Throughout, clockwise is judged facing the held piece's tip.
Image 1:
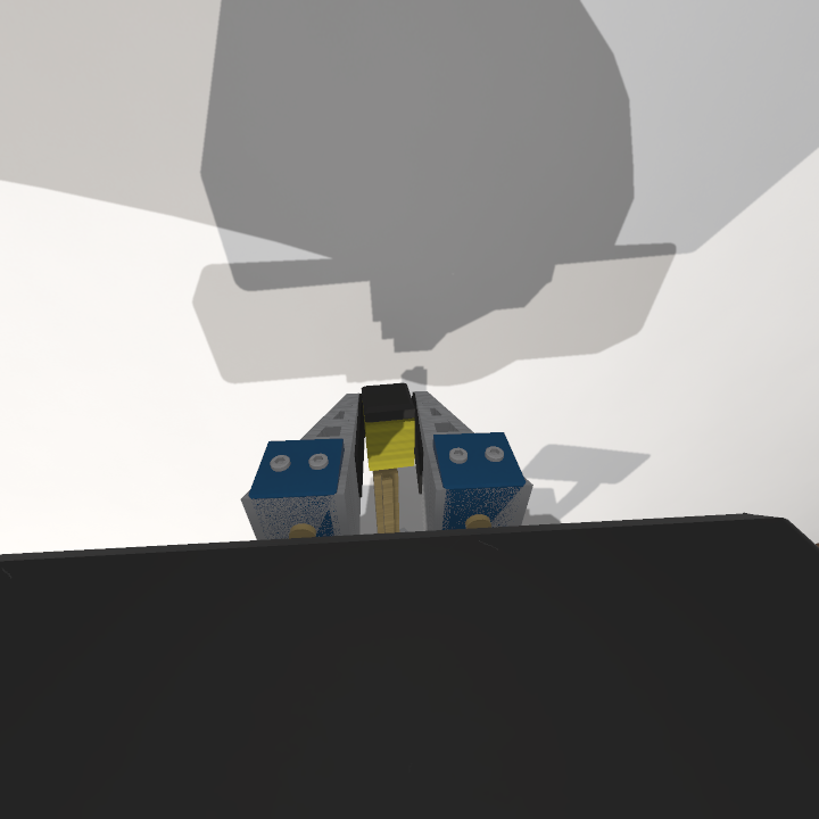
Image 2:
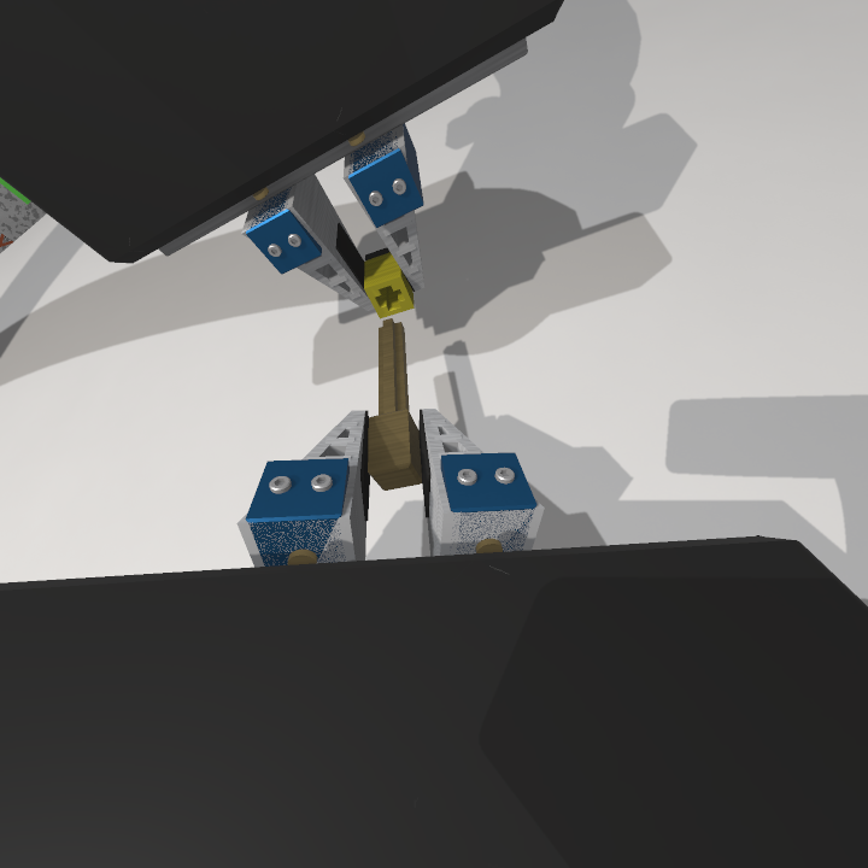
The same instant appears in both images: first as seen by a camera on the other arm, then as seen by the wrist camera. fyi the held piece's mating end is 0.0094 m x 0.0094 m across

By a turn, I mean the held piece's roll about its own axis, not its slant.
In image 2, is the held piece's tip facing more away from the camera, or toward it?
away
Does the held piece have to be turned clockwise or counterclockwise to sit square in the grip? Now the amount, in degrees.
counterclockwise, 18 degrees
